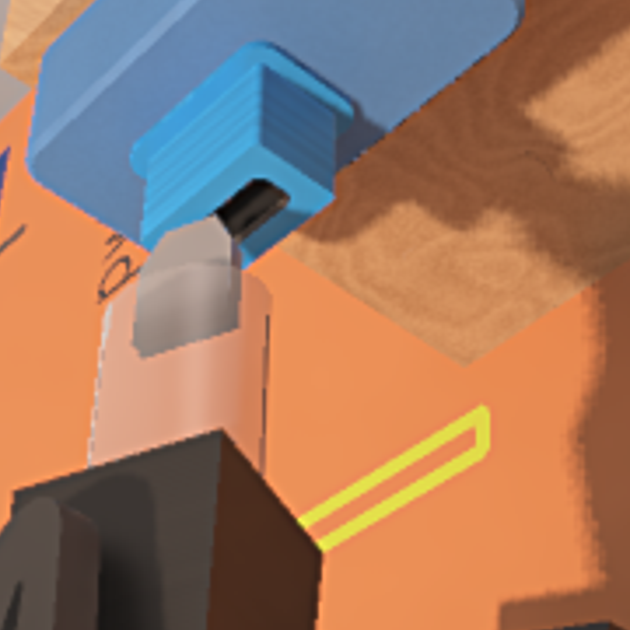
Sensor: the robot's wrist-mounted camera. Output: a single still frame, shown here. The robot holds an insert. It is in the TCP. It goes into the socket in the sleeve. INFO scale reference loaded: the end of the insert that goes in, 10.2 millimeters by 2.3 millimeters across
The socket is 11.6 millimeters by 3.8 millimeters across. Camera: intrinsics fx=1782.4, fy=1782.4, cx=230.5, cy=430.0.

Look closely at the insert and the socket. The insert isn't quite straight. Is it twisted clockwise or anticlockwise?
clockwise

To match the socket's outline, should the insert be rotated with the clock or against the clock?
against

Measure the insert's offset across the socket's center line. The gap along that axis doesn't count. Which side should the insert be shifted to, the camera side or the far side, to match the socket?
The far side, 4 mm.

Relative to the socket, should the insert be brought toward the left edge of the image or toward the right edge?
It should be brought toward the right edge.

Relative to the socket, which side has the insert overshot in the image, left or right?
Left
